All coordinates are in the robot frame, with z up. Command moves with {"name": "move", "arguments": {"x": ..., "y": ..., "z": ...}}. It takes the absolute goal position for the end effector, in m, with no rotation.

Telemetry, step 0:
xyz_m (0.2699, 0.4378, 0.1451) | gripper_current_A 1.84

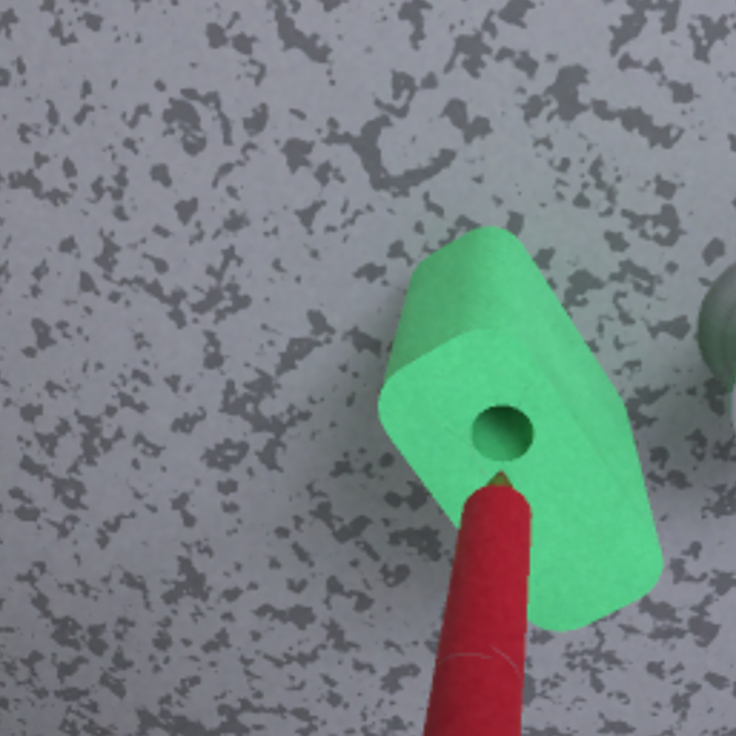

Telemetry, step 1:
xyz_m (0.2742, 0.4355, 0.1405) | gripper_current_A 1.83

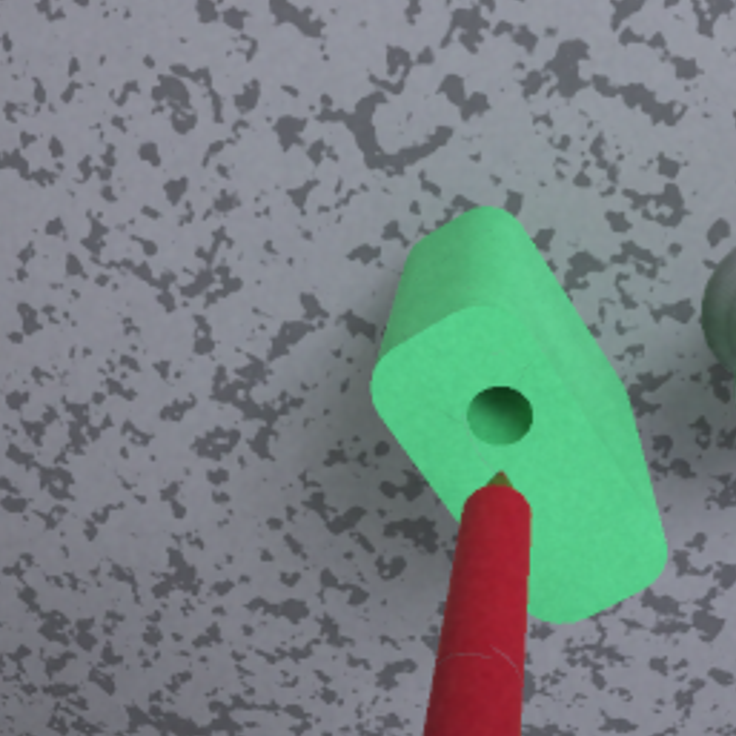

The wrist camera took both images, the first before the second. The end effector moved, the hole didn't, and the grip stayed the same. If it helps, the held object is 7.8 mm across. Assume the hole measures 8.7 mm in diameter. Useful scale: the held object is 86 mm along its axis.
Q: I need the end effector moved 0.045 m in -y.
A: {"name": "move", "arguments": {"x": 0.2742, "y": 0.3905, "z": 0.1405}}
